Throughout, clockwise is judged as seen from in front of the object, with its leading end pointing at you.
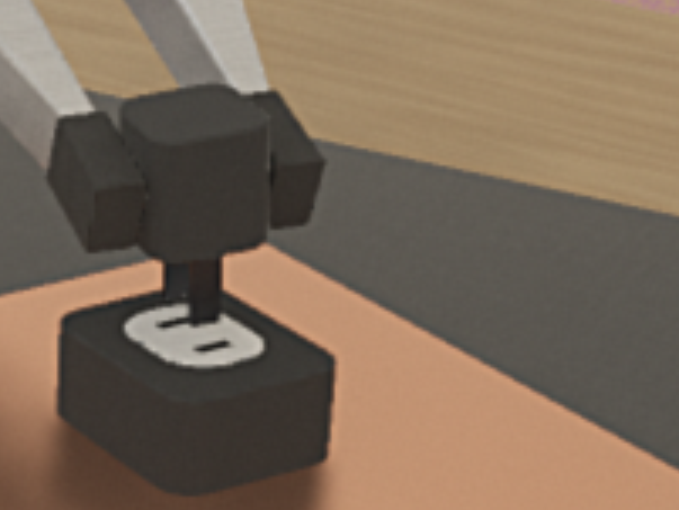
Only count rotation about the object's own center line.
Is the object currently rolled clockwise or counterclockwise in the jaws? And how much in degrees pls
0°
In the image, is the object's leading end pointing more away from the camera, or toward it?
Away
